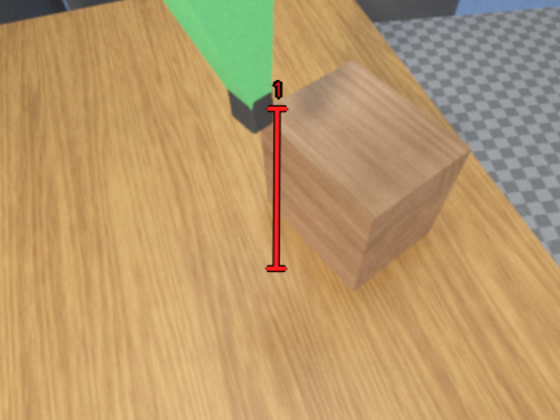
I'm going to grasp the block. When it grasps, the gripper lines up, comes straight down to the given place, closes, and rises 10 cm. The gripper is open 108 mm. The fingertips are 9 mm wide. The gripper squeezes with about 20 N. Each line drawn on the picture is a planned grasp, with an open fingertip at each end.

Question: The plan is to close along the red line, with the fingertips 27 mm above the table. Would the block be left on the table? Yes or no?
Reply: Yes
